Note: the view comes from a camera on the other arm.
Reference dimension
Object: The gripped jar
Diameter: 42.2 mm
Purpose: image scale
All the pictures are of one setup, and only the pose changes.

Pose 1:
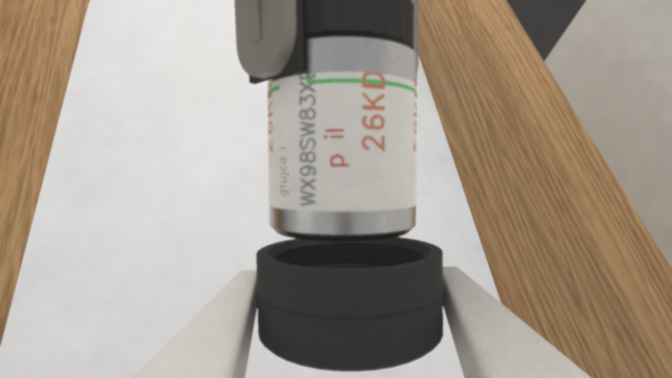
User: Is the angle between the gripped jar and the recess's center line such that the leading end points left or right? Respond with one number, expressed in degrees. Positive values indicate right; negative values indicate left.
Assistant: -1
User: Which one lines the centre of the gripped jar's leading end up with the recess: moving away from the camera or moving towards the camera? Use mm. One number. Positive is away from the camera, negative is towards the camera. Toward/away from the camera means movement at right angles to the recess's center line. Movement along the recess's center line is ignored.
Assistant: 2.6
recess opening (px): (348, 249)
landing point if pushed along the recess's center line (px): (342, 250)
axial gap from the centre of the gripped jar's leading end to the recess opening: 6.2 mm

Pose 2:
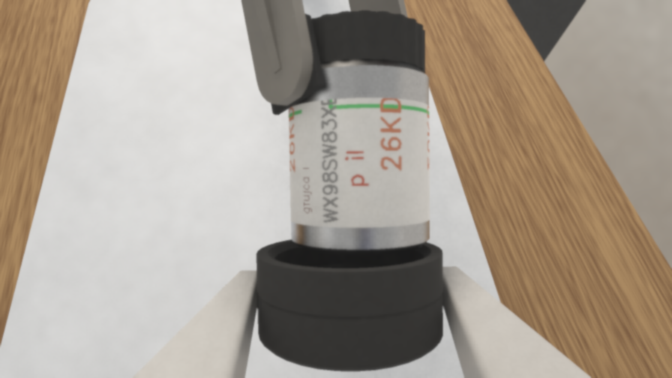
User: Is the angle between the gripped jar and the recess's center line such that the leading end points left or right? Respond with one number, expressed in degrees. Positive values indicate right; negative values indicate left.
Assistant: 0
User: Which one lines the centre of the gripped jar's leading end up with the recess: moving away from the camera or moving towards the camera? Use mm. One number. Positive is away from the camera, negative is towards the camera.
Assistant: -4.1
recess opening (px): (348, 249)
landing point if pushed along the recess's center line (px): (359, 246)
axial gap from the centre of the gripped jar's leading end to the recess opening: 1.2 mm

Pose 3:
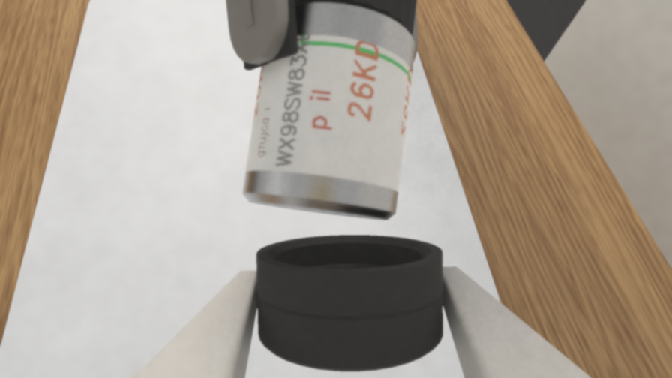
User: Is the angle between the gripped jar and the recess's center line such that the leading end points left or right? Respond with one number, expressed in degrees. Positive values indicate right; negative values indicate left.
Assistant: -8
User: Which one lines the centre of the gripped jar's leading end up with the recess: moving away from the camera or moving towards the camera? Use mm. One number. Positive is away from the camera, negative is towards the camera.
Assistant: 8.3
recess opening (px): (348, 249)
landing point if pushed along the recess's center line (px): (319, 255)
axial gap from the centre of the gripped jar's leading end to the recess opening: 12.2 mm
